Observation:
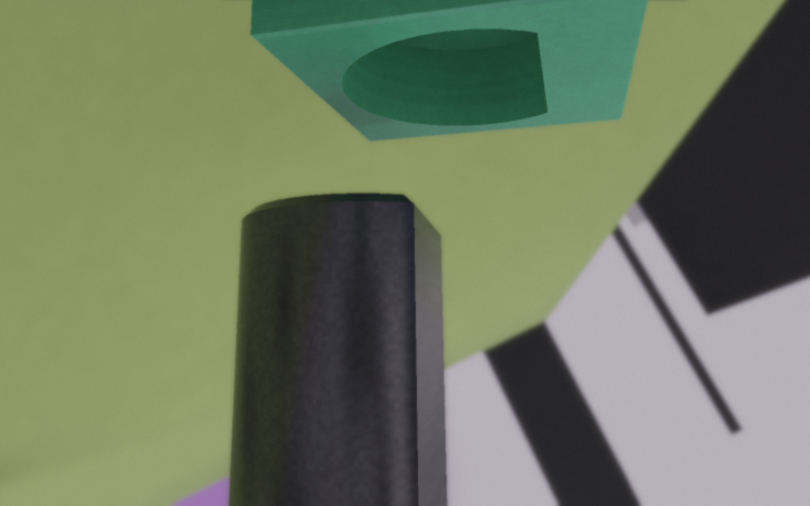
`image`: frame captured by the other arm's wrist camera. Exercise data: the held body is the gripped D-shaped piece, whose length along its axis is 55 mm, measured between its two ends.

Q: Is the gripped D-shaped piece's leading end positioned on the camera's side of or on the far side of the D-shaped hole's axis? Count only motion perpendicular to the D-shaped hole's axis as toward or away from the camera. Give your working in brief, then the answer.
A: Leading end at (363, 215), D-shaped hole at (469, 86)
Gap along the axis ≈ 13.8 mm
Pushed straight in, it lands at (363, 113)
Its miss has a component of 24.9 px away from the camera
Scale that way ≈ 2.72 px/mm
Offset = 24.9 / 2.72 = 9.2 mm
Answer: Far side
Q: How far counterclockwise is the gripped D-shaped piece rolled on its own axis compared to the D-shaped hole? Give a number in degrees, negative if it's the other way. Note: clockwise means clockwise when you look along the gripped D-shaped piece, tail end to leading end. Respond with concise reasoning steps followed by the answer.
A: Across its leading end, its midline runs from (283, 218) to (445, 211)
Matched to the D-shaped hole, that would run from (286, 219) to (444, 210)
So it's rolled about 5° clockwise
Answer: -5
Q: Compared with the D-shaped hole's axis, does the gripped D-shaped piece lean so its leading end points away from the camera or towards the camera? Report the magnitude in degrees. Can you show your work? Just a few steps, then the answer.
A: If it were straight, the gripped D-shaped piece would be seen about 80° from end-on
It's seen about 80° from end-on
Its tail end leans 80 - 80 = 0°
Answer: 0°
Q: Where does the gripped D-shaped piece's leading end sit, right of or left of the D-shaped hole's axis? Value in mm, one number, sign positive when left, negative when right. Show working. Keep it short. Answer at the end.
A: Leading end at (363, 215), D-shaped hole at (469, 86)
Gap along the axis ≈ 13.8 mm
Pushed straight in, it lands at (363, 113)
Its miss has a component of 106.5 px left
Scale that way ≈ 7.86 px/mm
Offset = 106.5 / 7.86 = 13.5 mm
Answer: 13.5
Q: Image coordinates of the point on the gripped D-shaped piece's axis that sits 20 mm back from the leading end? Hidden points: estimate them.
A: (362, 376)
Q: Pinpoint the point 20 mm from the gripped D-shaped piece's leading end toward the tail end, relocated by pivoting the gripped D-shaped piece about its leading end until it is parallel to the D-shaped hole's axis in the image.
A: (363, 376)
